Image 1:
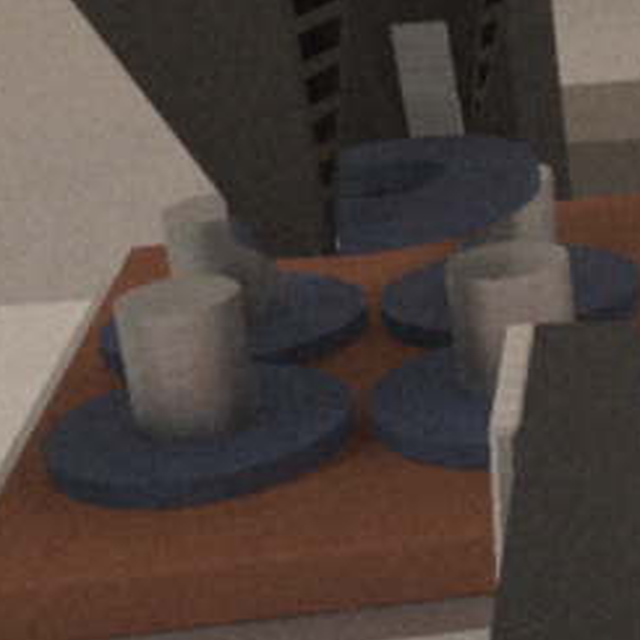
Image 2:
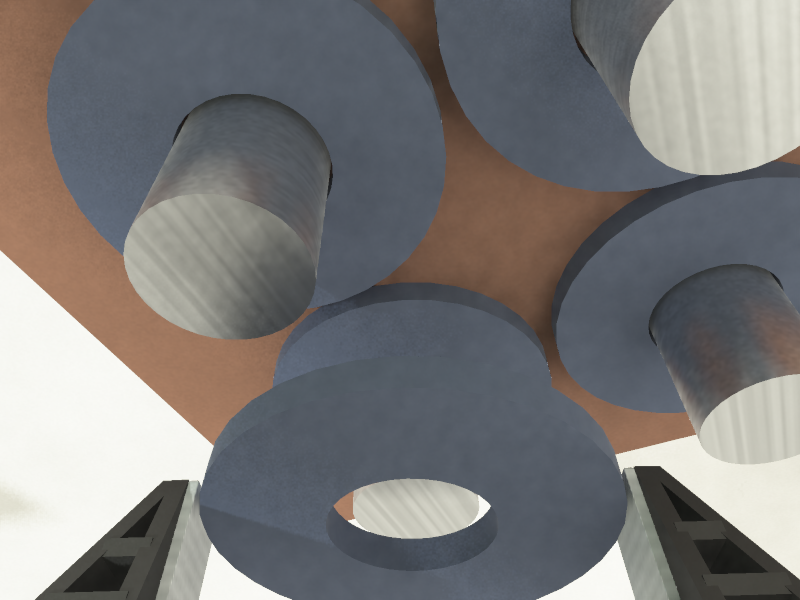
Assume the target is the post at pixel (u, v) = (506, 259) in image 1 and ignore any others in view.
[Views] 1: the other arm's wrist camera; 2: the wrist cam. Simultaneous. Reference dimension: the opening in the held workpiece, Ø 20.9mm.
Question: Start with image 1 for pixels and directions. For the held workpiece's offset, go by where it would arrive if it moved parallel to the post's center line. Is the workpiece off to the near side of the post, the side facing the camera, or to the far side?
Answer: far
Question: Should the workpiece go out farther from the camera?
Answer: No
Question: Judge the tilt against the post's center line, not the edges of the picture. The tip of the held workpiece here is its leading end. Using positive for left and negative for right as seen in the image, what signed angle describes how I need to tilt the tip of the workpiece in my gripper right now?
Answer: 2°
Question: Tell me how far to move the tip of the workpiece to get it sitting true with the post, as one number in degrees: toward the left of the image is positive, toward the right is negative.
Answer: 2°
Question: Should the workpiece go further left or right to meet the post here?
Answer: right
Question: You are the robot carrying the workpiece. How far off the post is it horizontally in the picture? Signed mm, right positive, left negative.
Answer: -18.1 mm
